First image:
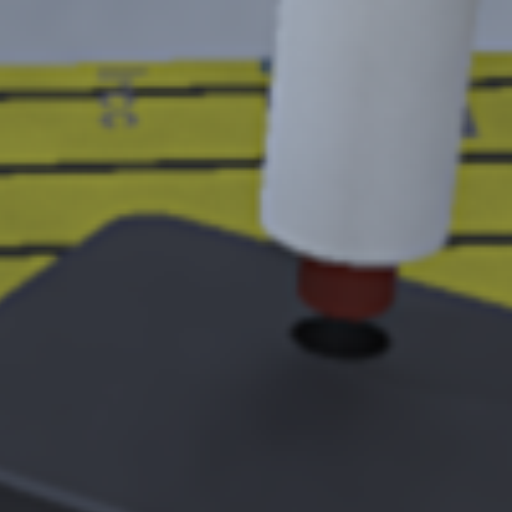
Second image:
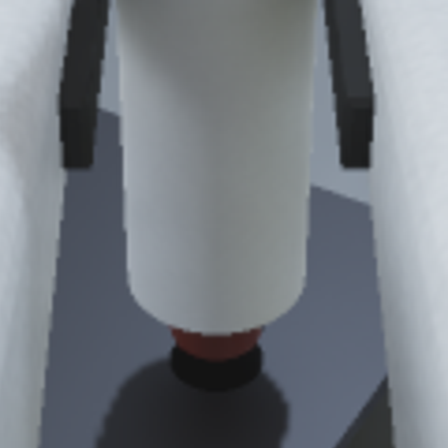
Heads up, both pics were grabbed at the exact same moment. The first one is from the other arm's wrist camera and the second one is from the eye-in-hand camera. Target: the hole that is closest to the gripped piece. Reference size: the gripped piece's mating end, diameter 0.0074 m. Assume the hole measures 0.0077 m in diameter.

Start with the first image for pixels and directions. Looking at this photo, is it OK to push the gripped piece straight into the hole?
Yes. It's lined up and straight, so slide it straight in.
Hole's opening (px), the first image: [340, 337]
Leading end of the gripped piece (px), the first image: [345, 297]
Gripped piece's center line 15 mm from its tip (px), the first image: [366, 112]
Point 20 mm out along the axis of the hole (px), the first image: [368, 91]
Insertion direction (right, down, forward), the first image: [-0.04, 0.91, 0.41]
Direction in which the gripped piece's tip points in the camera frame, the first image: [-0.04, 0.91, 0.41]
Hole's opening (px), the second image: [216, 358]
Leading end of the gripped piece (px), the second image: [216, 329]
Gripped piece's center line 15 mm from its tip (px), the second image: [216, 184]
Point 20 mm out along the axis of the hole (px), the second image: [216, 166]
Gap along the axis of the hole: 3 mm
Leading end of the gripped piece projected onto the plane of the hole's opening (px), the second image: [216, 358]
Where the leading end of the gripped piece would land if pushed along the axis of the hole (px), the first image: [340, 337]
